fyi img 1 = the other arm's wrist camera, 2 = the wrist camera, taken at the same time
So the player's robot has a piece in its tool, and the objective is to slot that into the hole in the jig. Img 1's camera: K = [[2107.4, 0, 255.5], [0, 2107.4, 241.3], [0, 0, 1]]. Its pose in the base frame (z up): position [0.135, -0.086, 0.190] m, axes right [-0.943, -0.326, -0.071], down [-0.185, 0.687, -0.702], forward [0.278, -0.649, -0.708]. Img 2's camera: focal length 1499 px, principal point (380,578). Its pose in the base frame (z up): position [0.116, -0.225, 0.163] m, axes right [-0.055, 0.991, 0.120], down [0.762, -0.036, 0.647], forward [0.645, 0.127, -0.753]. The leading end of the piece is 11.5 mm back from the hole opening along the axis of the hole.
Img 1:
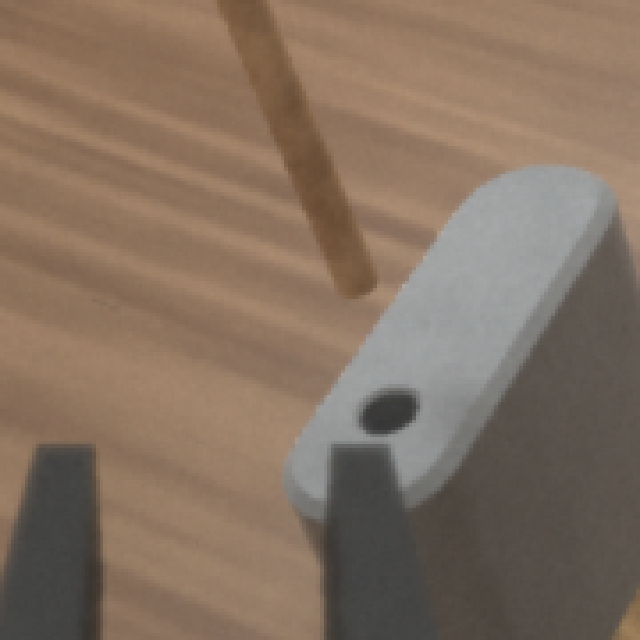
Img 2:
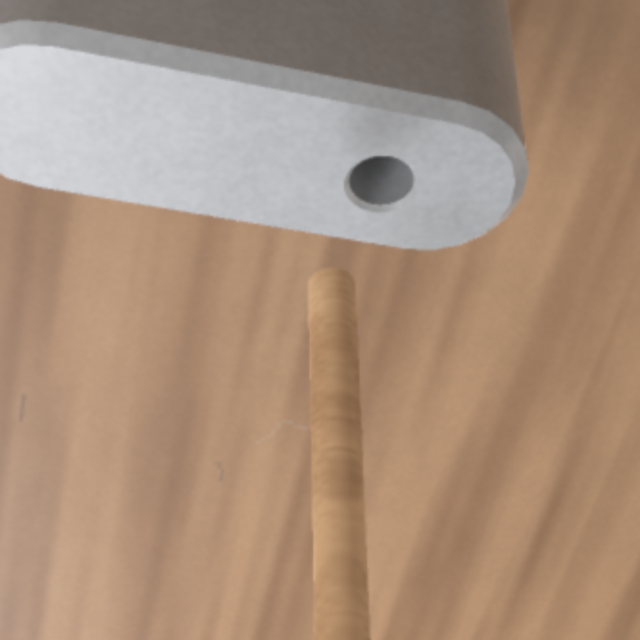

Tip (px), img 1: (358,284)
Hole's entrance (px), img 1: (387,410)
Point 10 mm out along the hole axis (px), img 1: (353,330)
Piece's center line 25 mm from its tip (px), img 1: (267,63)
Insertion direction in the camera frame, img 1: [0.34, 0.76, 0.55]
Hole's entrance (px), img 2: (381,184)
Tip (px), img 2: (331,284)
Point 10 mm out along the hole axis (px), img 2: (386,267)
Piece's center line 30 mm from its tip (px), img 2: (341,585)
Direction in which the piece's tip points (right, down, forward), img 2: [-0.04, -0.85, 0.53]
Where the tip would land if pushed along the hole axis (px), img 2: (329,187)
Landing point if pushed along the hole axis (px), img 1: (396,375)

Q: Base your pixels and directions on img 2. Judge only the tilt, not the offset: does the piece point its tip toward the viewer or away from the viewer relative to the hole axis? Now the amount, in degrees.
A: 0 degrees

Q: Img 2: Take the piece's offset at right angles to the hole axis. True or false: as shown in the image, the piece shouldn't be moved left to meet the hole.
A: True
